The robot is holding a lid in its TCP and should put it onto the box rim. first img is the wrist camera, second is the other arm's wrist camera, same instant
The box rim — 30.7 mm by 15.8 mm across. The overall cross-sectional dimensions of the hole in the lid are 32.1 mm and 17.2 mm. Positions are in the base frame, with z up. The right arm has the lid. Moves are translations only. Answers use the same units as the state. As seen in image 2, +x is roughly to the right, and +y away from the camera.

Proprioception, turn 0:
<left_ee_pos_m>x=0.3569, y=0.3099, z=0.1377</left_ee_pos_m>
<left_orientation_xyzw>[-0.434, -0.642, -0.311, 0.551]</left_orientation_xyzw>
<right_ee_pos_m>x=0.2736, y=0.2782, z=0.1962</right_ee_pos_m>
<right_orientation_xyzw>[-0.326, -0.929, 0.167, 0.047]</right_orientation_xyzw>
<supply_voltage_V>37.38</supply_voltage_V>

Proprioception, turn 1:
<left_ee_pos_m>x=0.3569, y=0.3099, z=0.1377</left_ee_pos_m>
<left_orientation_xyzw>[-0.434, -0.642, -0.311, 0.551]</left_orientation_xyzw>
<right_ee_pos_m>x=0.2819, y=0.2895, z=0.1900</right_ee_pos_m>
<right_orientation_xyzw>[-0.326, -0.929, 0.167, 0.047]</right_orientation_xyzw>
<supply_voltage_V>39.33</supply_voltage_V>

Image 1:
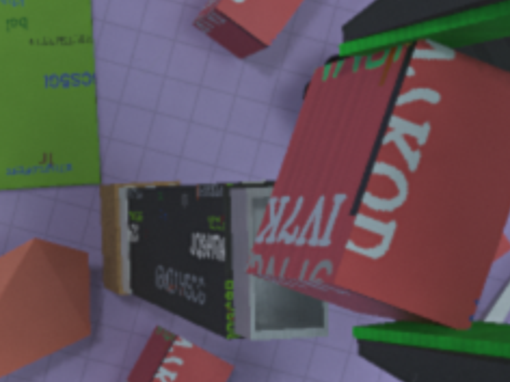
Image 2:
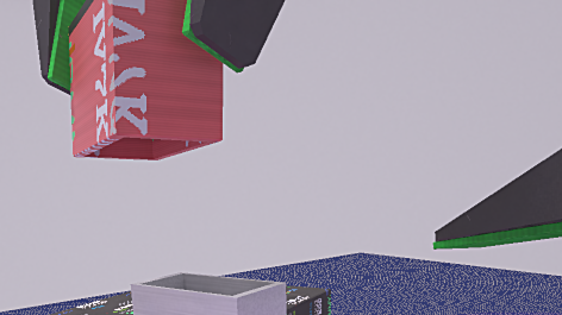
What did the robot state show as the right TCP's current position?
x=0.2819, y=0.2895, z=0.1900

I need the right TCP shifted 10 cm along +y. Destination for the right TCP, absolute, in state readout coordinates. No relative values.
x=0.2819, y=0.3895, z=0.1900
